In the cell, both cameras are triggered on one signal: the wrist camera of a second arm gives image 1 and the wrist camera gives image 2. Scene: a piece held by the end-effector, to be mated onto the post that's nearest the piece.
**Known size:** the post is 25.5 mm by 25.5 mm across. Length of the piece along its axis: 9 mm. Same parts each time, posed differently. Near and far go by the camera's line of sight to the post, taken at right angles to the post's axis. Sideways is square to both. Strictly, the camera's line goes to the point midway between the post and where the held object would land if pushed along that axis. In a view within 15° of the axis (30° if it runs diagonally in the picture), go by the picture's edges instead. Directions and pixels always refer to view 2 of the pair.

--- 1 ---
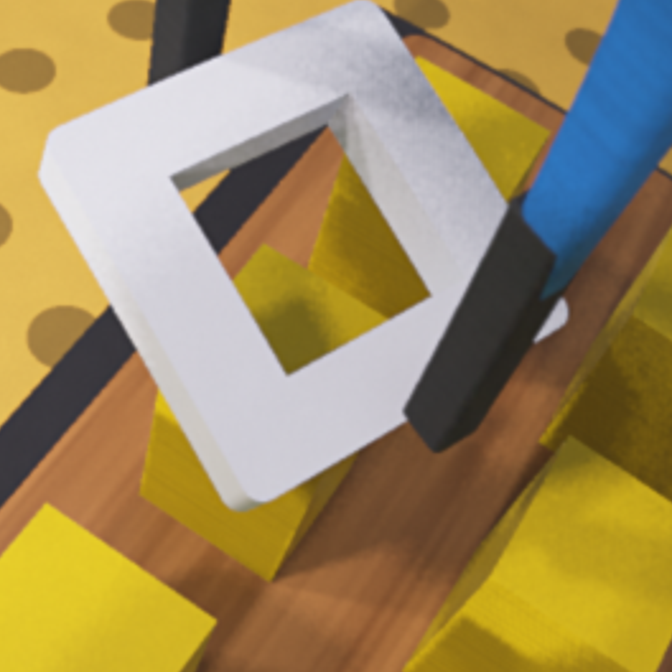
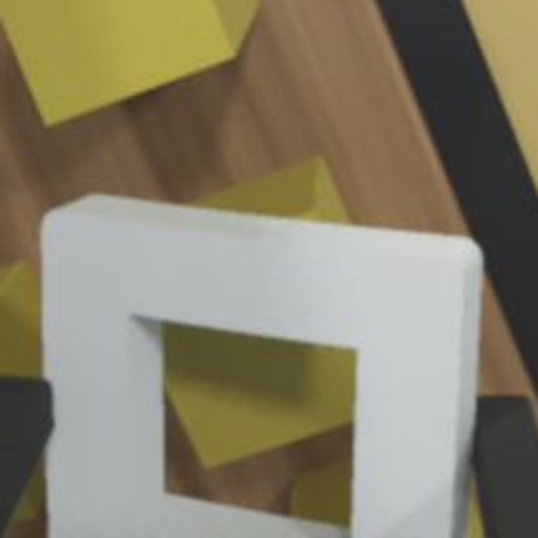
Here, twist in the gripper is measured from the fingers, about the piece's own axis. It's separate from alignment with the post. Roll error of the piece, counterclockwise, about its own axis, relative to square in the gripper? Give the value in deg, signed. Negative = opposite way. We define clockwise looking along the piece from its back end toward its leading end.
-1
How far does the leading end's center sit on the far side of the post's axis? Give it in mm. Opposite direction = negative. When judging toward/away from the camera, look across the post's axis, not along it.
-2.3
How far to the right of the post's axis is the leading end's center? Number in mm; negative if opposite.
2.4
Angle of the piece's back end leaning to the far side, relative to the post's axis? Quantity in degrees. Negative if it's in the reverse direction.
-1
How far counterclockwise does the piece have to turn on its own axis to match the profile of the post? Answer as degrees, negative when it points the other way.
23
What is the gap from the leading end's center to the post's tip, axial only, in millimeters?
20.0

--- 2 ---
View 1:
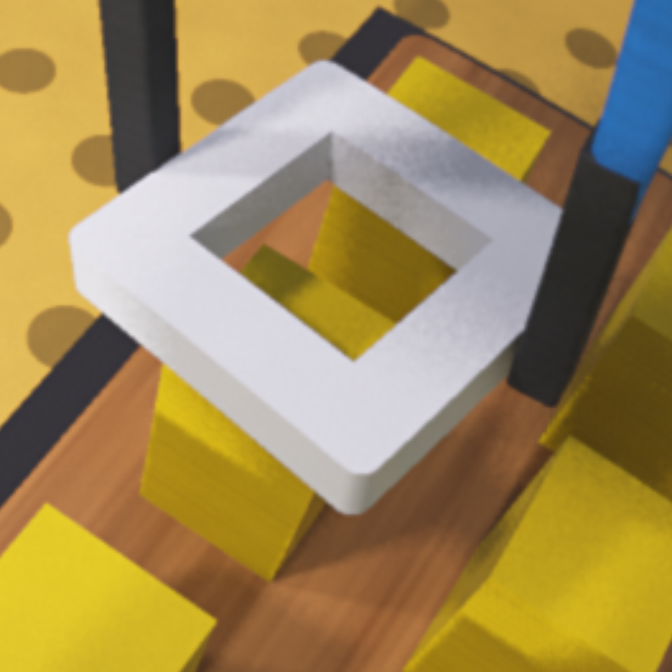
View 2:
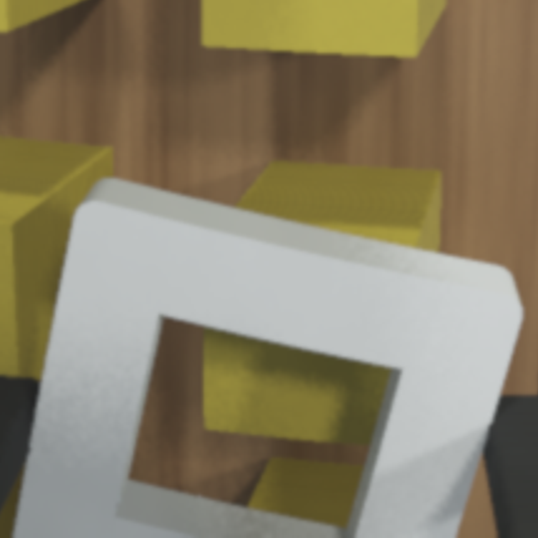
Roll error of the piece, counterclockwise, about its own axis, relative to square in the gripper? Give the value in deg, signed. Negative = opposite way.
-12
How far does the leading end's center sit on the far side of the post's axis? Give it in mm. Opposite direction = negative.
2.4
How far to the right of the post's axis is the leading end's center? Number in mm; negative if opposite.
-1.2
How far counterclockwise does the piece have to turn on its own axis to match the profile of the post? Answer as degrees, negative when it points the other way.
12
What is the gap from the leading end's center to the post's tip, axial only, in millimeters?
15.2
